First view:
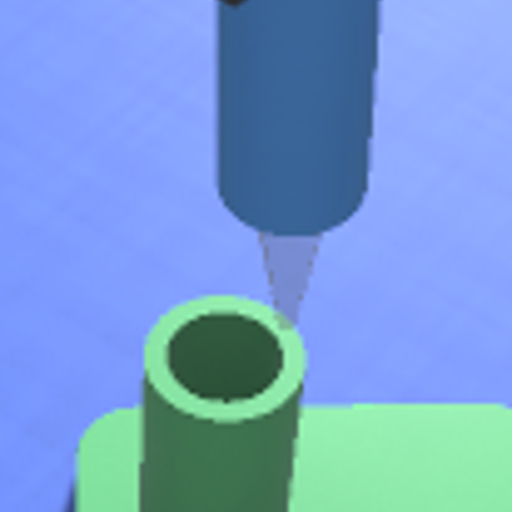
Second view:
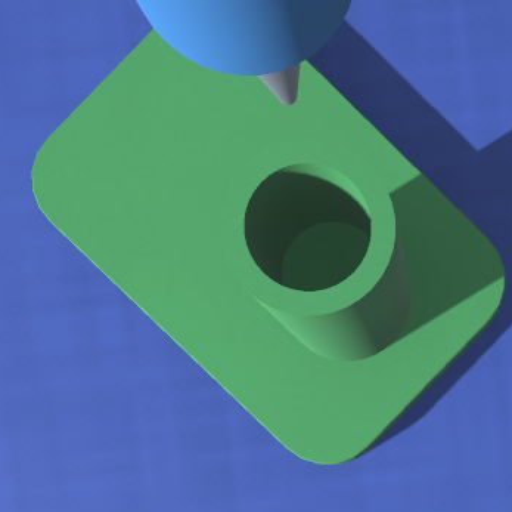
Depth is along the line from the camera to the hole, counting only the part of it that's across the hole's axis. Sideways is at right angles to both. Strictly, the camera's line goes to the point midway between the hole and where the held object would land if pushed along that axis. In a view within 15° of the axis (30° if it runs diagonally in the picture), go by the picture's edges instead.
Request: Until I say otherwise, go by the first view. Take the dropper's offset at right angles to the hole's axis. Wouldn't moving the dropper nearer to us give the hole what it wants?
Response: No
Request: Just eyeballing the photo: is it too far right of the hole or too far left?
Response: It's too far right.
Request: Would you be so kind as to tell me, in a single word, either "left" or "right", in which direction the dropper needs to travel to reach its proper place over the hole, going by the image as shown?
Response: left
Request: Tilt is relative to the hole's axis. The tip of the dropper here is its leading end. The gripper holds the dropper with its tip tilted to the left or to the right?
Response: The tip is tilted to the right.
